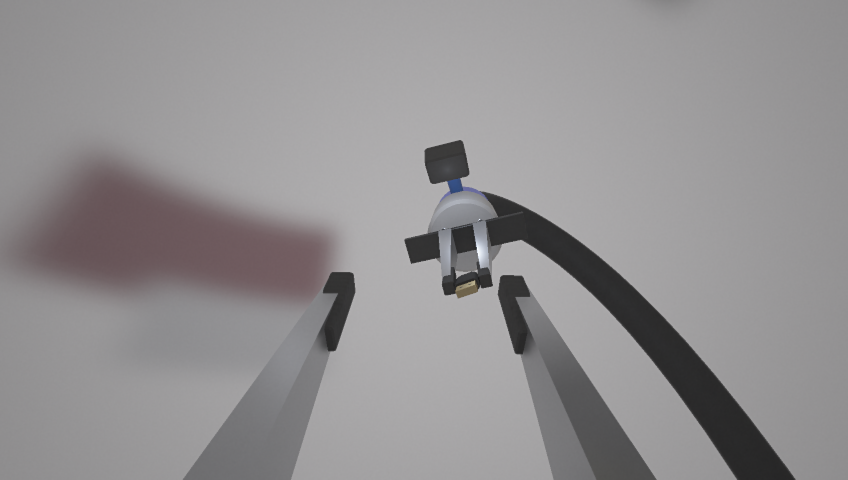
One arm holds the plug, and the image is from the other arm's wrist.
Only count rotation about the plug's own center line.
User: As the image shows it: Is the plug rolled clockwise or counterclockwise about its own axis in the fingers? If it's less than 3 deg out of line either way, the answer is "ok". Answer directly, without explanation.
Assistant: counterclockwise
